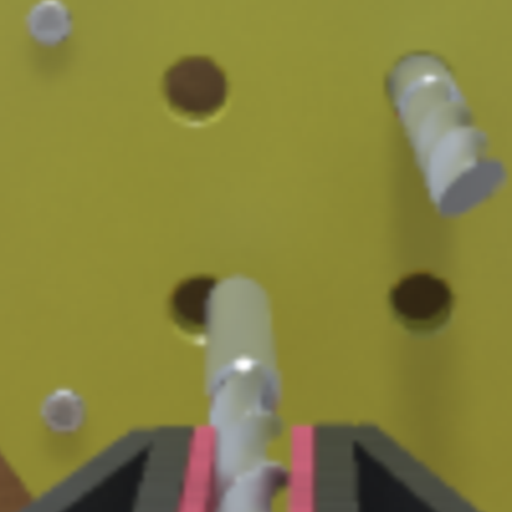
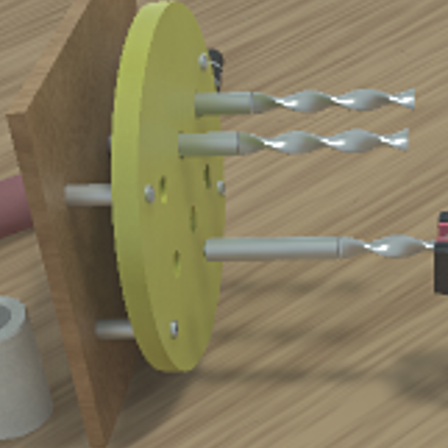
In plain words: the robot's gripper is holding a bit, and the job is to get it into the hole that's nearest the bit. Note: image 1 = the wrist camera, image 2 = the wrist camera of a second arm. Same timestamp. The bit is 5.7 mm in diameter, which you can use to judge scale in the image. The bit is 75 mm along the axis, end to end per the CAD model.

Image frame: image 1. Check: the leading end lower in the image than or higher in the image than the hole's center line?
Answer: higher
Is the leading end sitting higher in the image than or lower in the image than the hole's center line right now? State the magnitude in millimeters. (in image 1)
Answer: higher, 1.8 mm
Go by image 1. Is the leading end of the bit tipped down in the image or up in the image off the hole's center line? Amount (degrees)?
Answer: 0 degrees
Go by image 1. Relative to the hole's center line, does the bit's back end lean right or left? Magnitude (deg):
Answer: right, 1 degree
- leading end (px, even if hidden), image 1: (238, 305)
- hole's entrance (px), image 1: (201, 308)
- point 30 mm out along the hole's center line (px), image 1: (193, 385)
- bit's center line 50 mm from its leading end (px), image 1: (248, 452)
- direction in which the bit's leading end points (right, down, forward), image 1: [-0.05, -0.20, 0.98]
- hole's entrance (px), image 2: (176, 264)
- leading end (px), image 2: (205, 250)
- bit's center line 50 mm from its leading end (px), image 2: (407, 246)
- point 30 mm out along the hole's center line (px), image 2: (296, 264)
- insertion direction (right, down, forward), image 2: [-0.98, -0.03, 0.20]
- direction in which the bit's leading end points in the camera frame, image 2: [-0.98, -0.01, 0.18]
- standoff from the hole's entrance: 6.8 mm
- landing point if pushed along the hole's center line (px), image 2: (178, 250)
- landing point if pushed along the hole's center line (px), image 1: (238, 290)
